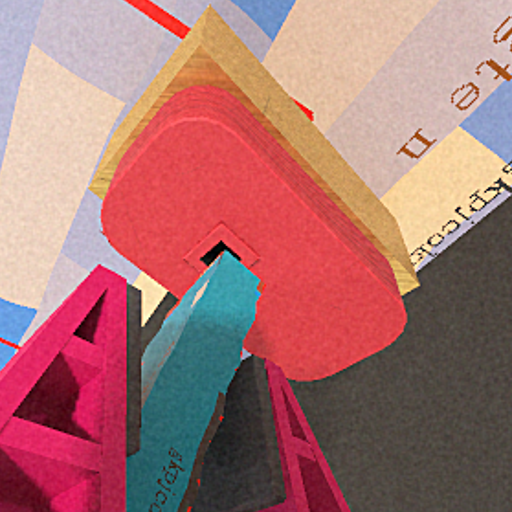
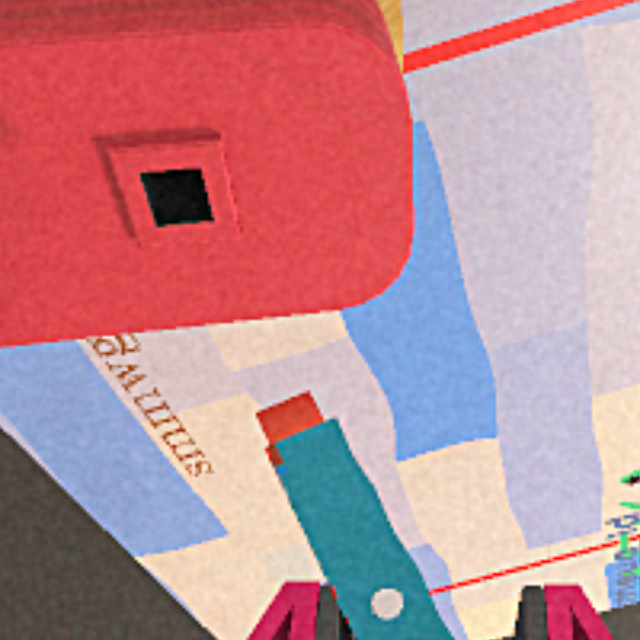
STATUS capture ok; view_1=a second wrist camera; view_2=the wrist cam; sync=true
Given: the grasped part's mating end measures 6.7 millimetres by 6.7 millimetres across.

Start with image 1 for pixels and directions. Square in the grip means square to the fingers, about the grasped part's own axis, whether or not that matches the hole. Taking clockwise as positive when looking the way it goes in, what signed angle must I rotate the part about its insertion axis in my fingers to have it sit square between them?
7°
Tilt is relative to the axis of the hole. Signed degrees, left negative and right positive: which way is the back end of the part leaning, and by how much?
-10°
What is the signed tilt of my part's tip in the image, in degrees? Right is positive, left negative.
10°
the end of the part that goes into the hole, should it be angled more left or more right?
left
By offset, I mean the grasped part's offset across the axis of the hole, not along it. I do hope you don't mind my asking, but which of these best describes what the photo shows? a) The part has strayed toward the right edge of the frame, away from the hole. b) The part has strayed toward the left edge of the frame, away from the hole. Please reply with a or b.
a
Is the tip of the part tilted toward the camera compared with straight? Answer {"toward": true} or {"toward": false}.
{"toward": false}
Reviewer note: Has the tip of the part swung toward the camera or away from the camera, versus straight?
The tip has swung 11° away from the camera.
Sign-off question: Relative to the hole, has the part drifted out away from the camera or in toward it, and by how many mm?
In toward the camera, 15.2 mm
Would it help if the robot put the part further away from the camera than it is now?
Yes
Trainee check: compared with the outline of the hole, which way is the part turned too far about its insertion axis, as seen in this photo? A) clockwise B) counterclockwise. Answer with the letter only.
B
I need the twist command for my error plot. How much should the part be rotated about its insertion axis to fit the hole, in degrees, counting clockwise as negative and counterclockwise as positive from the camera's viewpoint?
-7°
